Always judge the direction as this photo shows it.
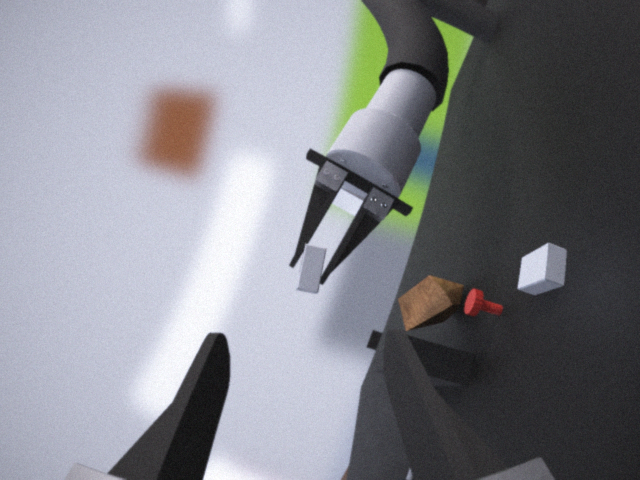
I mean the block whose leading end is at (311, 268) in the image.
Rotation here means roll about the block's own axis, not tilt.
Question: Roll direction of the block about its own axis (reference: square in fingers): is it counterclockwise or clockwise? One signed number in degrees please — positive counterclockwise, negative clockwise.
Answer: 19
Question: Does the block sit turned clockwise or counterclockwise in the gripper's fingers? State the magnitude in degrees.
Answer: counterclockwise, 19°
